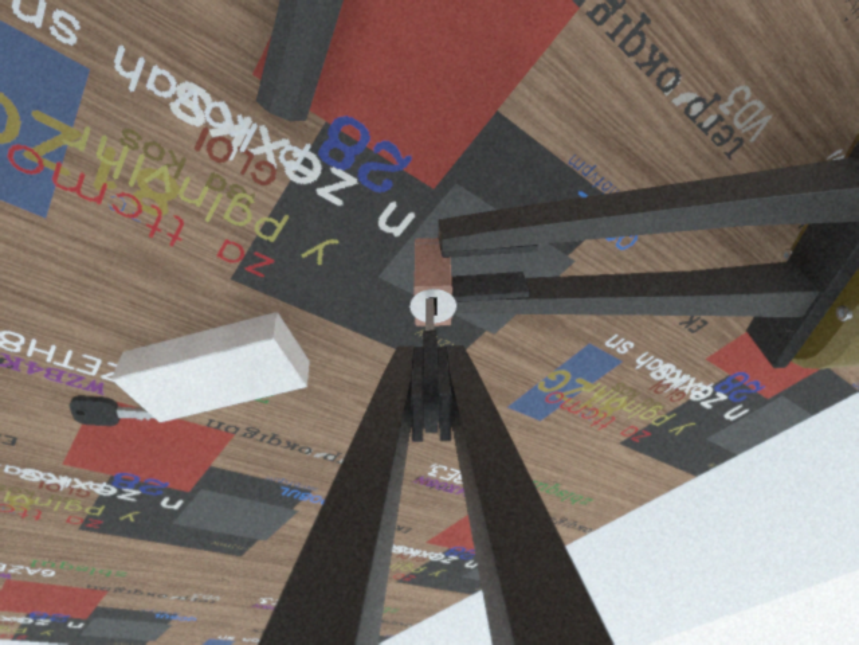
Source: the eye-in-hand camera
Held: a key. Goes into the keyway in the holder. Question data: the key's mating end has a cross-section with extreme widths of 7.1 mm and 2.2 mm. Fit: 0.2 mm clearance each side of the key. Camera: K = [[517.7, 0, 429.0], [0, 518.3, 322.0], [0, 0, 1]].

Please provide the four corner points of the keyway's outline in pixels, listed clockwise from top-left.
(428, 296), (437, 296), (437, 315), (428, 316)
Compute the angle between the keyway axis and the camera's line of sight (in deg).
43°
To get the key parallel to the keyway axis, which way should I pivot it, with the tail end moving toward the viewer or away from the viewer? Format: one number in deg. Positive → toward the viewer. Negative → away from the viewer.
0
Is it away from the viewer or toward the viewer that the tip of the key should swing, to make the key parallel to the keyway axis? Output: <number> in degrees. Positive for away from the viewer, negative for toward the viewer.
0
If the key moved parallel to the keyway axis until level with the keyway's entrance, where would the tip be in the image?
(429, 296)
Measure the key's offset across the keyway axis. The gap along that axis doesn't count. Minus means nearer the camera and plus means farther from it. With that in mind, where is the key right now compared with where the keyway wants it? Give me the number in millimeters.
-4 mm
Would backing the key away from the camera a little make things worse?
No
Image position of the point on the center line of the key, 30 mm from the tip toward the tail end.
(430, 386)
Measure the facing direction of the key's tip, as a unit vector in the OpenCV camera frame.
[-0.01, -0.70, 0.71]
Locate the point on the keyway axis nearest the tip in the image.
(433, 311)
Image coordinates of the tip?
(429, 301)
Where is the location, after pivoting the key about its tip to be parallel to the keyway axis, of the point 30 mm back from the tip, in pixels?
(430, 386)
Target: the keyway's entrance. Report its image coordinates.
(433, 306)
